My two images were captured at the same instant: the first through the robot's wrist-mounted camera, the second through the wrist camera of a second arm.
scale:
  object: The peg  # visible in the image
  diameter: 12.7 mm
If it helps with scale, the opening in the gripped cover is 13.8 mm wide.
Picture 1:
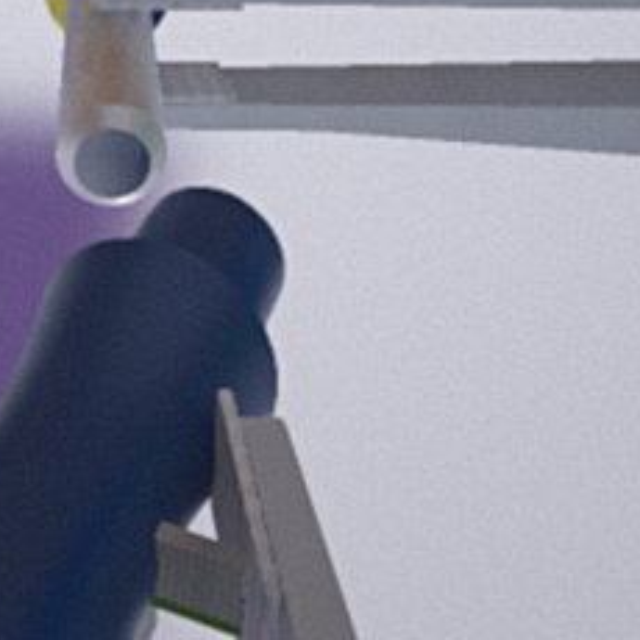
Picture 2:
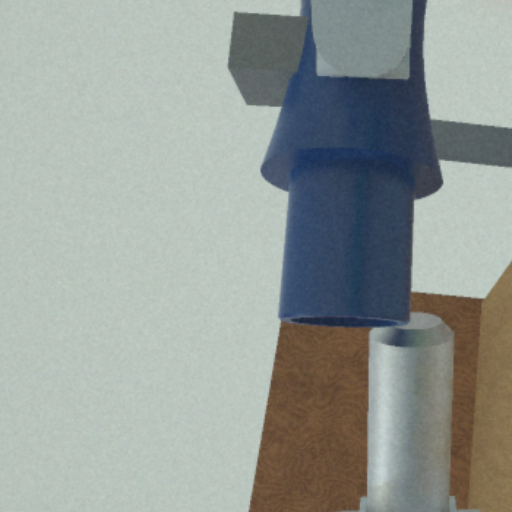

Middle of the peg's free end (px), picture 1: (112, 163)
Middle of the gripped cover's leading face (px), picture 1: (212, 255)
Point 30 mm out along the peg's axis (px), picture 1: (116, 335)
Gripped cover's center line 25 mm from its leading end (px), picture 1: (133, 391)
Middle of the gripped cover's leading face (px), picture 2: (344, 322)
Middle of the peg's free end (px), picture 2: (412, 320)
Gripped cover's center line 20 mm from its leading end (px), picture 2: (353, 175)
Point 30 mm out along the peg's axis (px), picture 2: (417, 116)
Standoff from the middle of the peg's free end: 3.2 mm
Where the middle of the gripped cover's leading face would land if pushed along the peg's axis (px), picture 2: (344, 346)
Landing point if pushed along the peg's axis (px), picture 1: (209, 239)
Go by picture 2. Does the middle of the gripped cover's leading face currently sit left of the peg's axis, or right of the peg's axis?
Left
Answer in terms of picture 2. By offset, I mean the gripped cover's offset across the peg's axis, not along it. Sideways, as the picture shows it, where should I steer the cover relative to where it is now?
Further right
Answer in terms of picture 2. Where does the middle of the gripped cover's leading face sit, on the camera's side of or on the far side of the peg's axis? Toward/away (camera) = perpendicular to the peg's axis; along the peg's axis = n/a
Camera's side
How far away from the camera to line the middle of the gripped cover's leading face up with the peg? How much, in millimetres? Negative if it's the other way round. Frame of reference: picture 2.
11.3
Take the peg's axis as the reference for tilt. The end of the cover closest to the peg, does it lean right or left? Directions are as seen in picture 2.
It leans left.
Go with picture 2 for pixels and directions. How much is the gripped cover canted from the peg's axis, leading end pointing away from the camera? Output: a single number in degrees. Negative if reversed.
-22
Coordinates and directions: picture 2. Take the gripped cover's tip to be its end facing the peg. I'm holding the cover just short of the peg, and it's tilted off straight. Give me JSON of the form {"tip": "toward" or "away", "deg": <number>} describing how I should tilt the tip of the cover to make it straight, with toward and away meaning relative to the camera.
{"tip": "away", "deg": 22}
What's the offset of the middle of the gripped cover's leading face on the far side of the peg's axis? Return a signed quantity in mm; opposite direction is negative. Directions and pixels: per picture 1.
10.6
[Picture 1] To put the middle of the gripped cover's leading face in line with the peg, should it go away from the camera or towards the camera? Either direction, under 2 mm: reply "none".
Towards
